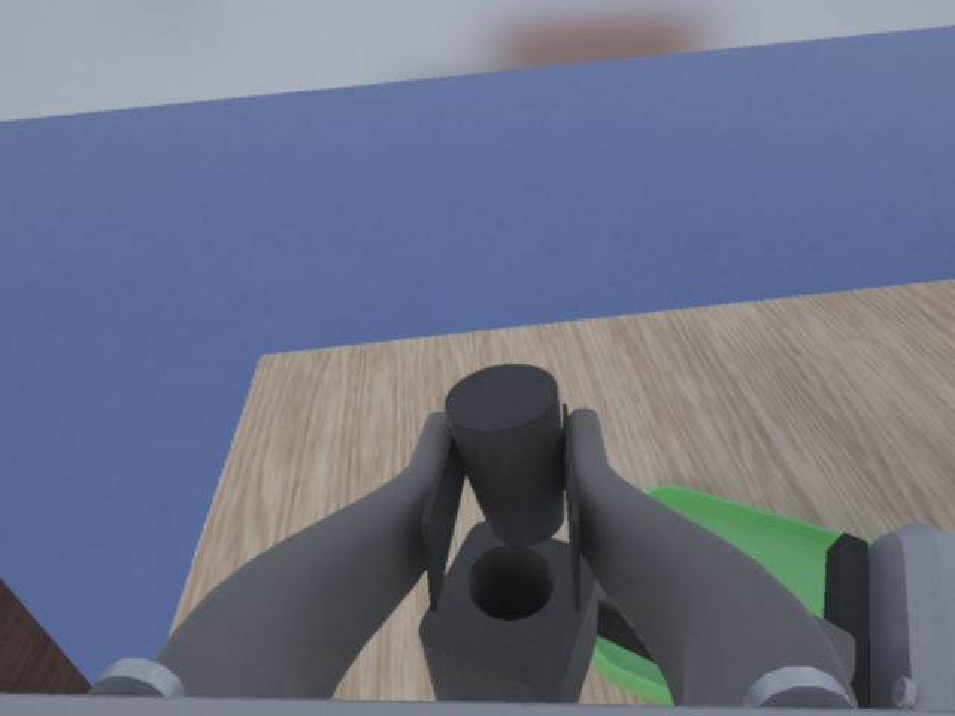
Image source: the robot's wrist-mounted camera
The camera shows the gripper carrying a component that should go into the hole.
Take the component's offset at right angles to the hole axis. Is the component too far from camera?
No
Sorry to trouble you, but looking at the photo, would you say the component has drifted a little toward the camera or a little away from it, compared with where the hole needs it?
toward
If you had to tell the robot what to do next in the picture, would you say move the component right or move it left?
I'd say move it left.
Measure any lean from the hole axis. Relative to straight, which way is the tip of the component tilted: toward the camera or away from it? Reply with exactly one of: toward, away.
toward
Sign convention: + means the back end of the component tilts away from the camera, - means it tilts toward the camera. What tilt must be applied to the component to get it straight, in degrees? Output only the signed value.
-7
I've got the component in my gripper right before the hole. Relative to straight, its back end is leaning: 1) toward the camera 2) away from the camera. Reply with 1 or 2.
2
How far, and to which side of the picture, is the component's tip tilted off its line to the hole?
6° to the right
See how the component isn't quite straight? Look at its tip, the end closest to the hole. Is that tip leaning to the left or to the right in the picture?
Right
